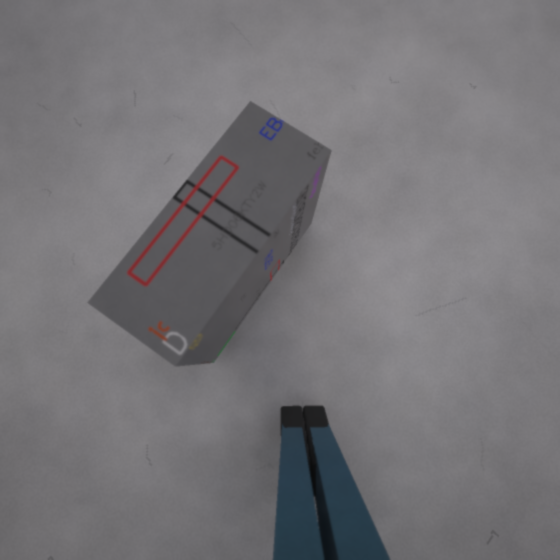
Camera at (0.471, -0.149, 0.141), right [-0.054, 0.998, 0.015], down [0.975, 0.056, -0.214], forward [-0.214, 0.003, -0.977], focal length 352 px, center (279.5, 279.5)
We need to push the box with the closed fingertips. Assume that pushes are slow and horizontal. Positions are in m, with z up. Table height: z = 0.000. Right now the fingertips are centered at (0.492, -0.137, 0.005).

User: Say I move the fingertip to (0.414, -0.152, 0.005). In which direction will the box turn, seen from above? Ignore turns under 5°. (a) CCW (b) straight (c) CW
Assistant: a

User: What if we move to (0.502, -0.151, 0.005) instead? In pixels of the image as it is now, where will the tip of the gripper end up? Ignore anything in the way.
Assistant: (263, 445)

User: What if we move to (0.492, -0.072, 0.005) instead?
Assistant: (481, 429)
